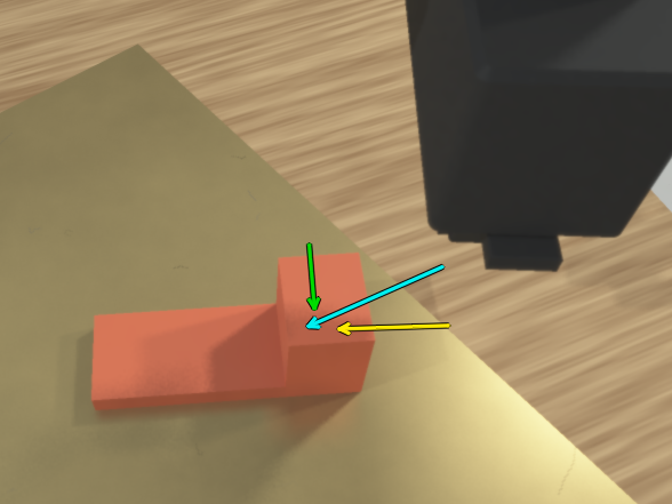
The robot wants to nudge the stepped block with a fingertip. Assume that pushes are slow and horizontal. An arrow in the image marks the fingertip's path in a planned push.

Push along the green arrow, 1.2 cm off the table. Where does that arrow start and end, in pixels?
From (309, 244) to (314, 308)

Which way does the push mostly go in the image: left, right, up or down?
down

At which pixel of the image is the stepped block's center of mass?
(273, 336)

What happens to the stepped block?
It slides, and turns clockwise by about 25° (seen from above).
